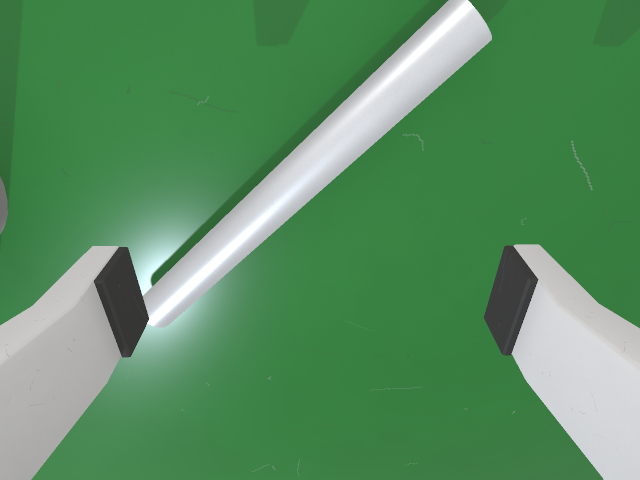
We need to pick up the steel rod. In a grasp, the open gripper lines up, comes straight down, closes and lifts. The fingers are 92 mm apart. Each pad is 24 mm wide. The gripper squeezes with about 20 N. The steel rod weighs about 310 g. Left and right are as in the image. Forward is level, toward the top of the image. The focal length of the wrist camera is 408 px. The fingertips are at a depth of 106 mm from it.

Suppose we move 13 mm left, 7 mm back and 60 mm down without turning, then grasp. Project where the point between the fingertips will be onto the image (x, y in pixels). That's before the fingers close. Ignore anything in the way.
(283, 203)

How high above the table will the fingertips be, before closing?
5 mm

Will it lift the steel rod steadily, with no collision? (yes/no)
yes

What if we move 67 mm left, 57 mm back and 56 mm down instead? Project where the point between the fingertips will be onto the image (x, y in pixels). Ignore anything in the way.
(168, 306)

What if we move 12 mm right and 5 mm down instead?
(361, 271)

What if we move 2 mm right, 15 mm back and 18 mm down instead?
(323, 285)

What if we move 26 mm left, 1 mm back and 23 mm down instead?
(234, 242)

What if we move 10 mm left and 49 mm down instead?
(287, 199)

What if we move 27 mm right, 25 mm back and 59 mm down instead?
(381, 242)
